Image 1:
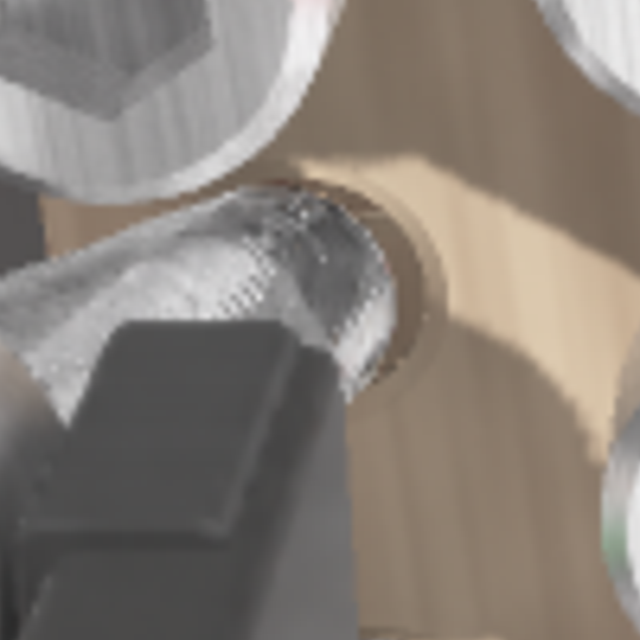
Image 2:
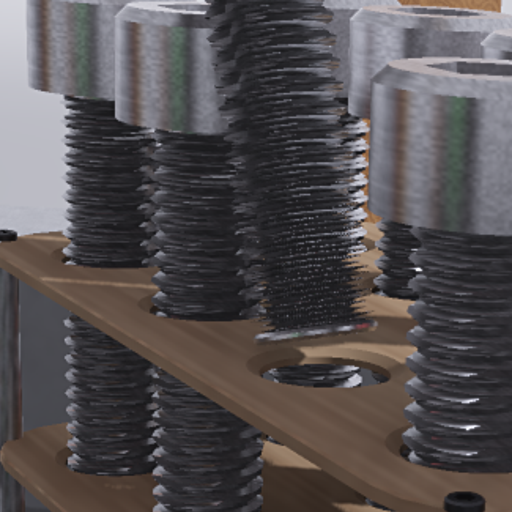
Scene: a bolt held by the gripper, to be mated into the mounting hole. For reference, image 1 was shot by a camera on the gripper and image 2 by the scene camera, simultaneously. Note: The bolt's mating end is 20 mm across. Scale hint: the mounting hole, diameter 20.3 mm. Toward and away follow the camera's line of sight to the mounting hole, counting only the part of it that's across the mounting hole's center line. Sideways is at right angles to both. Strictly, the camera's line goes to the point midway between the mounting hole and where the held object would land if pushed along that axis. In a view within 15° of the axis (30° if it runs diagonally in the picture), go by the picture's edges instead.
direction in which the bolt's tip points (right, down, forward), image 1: [0.06, -0.09, 0.99]
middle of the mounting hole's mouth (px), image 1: (302, 296)

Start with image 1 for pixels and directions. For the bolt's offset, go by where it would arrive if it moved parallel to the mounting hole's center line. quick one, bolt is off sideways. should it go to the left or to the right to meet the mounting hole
to the right

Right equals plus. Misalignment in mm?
-2 mm
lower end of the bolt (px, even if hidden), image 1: (280, 302)
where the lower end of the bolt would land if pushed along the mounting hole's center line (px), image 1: (288, 281)
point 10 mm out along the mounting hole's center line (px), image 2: (327, 303)

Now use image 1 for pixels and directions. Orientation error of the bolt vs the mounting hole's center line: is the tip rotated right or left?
right
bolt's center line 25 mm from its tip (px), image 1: (204, 344)
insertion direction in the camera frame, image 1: [0.00, -0.38, 0.93]

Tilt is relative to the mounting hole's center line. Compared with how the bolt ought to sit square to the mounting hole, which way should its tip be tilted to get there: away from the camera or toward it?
Toward it

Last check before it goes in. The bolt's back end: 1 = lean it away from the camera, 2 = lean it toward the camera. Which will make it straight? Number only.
1
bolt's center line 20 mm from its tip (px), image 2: (297, 208)
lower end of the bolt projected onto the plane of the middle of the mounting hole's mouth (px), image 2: (315, 364)
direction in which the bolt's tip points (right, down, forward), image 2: [0.14, 0.99, 0.08]
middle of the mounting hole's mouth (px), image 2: (325, 366)

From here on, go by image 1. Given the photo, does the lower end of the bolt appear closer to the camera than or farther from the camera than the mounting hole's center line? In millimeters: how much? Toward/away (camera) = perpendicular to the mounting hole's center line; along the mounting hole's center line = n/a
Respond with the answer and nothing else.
1 mm closer
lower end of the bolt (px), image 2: (316, 338)
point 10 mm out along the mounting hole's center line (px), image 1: (284, 346)

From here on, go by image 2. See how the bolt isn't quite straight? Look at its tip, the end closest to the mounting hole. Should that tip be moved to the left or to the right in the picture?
Left
